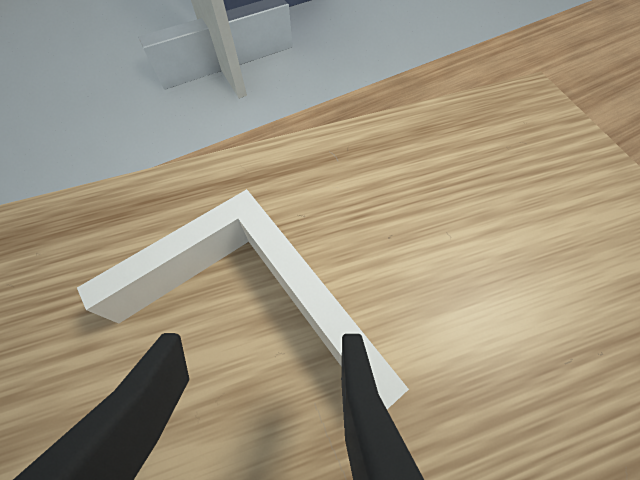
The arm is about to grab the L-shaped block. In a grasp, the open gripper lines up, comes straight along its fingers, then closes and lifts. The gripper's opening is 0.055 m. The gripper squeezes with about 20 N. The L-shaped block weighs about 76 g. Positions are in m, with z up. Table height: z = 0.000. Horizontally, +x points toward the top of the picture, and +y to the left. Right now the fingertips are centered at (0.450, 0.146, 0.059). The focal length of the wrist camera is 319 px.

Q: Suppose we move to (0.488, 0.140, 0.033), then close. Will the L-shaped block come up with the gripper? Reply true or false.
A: false
